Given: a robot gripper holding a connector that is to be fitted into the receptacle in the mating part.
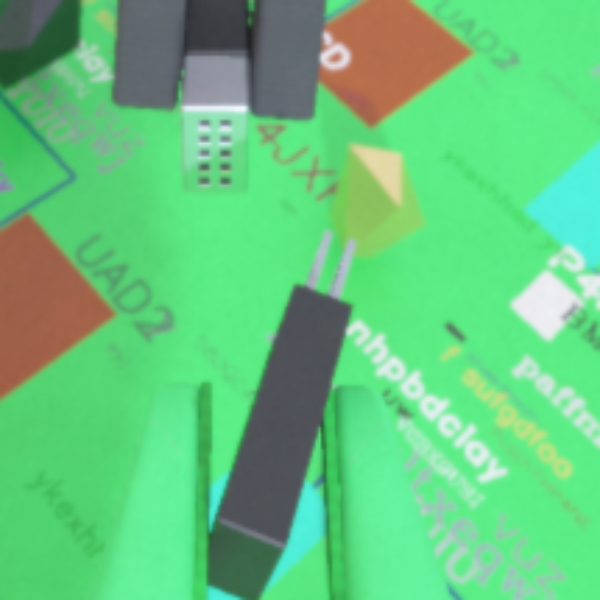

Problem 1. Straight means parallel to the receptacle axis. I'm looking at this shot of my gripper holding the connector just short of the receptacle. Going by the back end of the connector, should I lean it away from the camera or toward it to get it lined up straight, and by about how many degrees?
Toward the camera, 2°

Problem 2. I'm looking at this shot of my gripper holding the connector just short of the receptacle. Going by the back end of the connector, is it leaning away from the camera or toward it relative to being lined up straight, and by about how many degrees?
Away from the camera, 2°

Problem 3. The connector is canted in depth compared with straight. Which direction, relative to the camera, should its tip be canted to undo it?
Away from the camera

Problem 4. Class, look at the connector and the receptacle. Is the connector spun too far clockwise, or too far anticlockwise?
clockwise

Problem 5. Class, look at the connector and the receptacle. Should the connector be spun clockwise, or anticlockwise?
anticlockwise

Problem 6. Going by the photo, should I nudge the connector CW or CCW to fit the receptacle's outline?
Nudge it 10° CCW.

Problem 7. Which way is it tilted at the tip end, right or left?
right

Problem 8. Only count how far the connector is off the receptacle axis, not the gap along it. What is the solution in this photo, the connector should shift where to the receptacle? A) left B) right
A

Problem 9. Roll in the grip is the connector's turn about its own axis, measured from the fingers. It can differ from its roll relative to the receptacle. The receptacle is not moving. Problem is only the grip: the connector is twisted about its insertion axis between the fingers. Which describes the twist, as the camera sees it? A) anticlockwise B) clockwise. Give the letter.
B

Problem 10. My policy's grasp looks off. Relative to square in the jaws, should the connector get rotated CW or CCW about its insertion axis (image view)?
CCW

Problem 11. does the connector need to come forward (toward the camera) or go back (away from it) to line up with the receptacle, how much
back, 6.1 mm
